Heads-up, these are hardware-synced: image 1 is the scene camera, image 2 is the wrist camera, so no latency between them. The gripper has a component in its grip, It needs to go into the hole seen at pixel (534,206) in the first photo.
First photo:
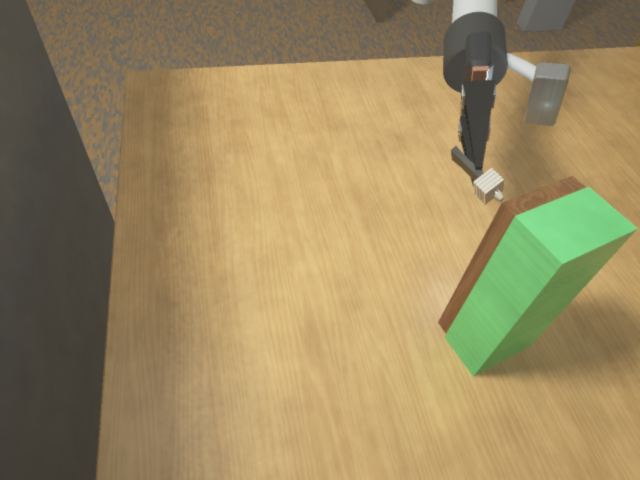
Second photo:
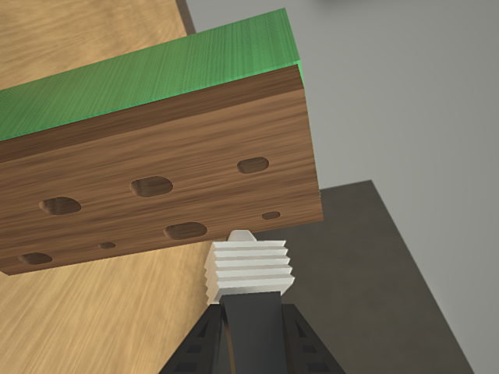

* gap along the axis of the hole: 0.0233 m
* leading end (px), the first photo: (501, 199)
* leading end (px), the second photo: (240, 232)
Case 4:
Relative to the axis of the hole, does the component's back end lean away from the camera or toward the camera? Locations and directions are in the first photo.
toward
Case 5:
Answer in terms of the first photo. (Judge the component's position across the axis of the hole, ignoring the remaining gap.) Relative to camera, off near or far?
Near
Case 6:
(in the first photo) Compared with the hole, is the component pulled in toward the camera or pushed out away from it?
Pulled in
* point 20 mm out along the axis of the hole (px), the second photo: (255, 203)
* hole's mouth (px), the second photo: (252, 165)
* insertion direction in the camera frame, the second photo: [-0.04, -0.76, 0.65]
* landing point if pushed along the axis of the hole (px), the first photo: (519, 217)
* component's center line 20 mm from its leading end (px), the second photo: (247, 280)
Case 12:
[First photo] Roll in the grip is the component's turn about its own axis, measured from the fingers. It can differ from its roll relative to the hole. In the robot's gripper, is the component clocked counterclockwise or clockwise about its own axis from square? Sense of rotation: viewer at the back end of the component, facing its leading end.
clockwise
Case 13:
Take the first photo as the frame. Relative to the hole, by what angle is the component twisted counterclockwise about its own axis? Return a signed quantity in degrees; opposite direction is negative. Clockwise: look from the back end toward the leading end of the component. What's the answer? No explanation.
-29
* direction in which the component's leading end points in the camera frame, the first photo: [0.54, 0.73, -0.42]
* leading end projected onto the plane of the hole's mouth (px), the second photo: (239, 188)
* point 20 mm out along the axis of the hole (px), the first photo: (518, 191)
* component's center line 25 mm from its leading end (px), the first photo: (482, 181)
